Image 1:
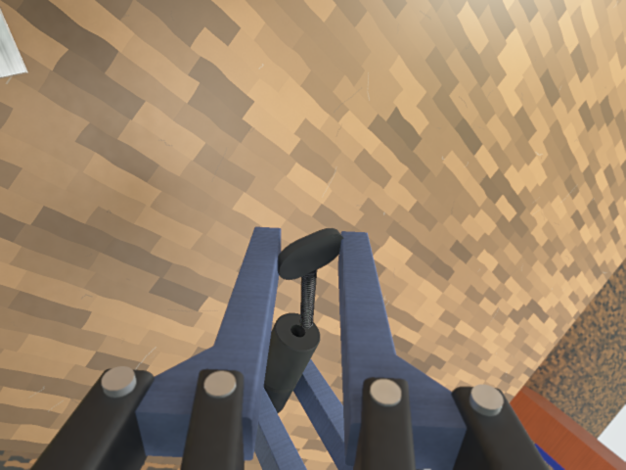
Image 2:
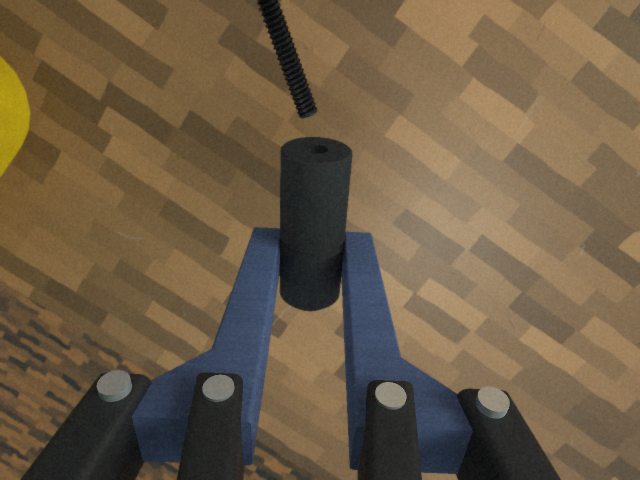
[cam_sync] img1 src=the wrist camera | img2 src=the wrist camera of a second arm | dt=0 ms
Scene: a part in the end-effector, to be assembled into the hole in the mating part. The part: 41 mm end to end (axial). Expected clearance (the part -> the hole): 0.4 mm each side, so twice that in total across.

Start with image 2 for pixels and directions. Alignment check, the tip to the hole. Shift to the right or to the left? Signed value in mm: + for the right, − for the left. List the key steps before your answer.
Tip at (308, 114), hole at (316, 149)
Gap along the axis ≈ 8.3 mm
Pushed straight in, it lands at (306, 154)
Its miss has a component of 9.5 px to the left
Scale that way ≈ 4.88 px/mm
Offset = 9.5 / 4.88 = 1.9 mm
Answer: 1.9

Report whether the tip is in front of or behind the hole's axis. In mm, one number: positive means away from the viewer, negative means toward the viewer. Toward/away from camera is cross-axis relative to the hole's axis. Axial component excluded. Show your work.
Image 2: tip at (308, 114), hole at (316, 149)
Image 1: tip at (306, 322), hole at (298, 330)
Let g be the gap along the axis, d the offset away from image 2's camera, and s the offset to the right in image 2
s ≈ -1.9 mm
In image 2 it looks 6.6 mm out along the axis: 0.93 g + 0.37 d = 6.6
In image 1 it looks 1.2 mm across the axis (right is positive): -0.79 d + 0.62 s = 1.2
Solving: g = 8.3 mm, d = -3.0 mm
Answer: -3.0

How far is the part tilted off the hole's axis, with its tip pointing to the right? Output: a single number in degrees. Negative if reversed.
21

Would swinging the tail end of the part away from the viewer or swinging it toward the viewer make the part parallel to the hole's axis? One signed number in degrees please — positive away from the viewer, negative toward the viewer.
3

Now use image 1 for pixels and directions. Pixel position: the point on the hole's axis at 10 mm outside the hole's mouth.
(308, 309)

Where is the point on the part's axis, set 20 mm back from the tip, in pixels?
(308, 286)

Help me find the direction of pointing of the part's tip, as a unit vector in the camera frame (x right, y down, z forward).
[-0.04, 0.62, 0.78]

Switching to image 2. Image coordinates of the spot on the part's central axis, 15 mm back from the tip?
(280, 35)

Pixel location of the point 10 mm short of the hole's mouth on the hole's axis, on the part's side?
(319, 100)

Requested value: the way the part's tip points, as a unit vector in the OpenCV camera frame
[0.32, 0.78, 0.54]

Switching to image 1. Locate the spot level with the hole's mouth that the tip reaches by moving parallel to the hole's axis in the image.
(297, 340)
